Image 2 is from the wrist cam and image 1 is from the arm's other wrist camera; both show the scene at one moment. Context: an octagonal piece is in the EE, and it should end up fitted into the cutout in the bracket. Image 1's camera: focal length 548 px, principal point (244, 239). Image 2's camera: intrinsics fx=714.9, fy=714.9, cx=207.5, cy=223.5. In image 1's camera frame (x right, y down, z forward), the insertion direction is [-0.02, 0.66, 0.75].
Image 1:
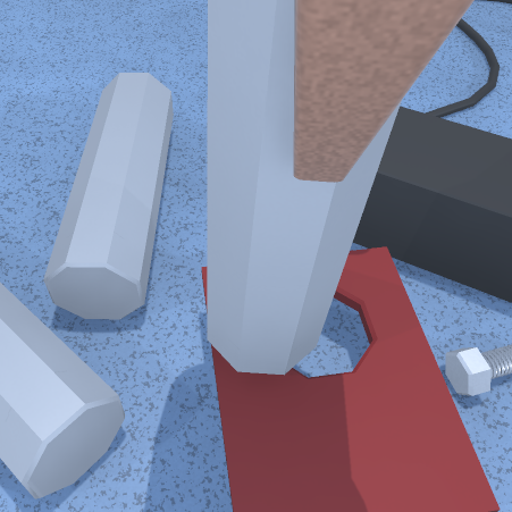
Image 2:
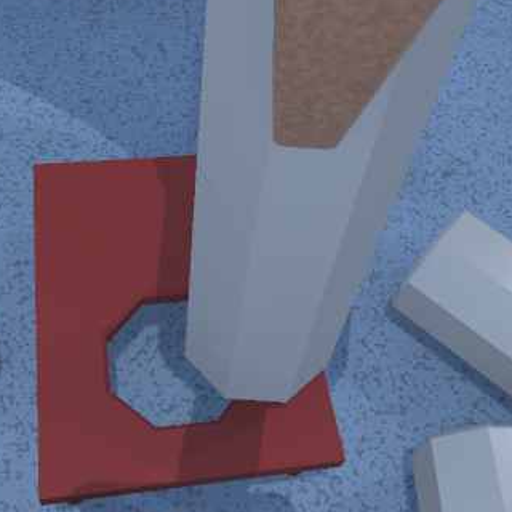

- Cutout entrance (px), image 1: (317, 326)
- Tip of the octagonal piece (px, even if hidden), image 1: (262, 324)
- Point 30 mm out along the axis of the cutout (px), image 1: (332, 257)
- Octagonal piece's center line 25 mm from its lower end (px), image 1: (270, 272)
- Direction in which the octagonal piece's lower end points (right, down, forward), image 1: [-0.05, 0.61, 0.79]
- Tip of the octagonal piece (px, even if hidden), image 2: (255, 337)
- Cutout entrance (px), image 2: (178, 354)
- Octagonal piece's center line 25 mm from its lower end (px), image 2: (270, 269)
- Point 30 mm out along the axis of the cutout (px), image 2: (188, 284)
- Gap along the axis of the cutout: 0.004 m
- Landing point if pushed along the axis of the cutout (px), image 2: (252, 345)
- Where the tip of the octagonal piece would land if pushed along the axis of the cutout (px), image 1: (261, 333)
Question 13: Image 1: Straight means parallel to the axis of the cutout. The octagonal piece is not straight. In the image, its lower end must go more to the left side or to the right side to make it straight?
right
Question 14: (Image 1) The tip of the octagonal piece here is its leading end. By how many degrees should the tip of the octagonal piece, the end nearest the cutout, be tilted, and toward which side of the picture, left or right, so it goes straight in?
3° to the right
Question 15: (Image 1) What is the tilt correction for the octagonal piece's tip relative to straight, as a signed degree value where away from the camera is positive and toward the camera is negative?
-3°
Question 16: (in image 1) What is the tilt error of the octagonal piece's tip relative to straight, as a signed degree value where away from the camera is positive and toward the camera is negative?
+3°
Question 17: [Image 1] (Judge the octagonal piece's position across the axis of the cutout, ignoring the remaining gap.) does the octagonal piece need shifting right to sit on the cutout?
yes
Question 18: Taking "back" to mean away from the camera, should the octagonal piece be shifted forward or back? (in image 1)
back
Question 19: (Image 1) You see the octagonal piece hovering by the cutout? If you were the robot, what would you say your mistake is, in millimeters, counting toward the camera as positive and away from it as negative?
+5 mm
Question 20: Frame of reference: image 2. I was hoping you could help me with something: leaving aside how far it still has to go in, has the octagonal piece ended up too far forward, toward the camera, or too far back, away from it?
back
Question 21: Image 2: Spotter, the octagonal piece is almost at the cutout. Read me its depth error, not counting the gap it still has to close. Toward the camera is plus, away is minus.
-6 mm
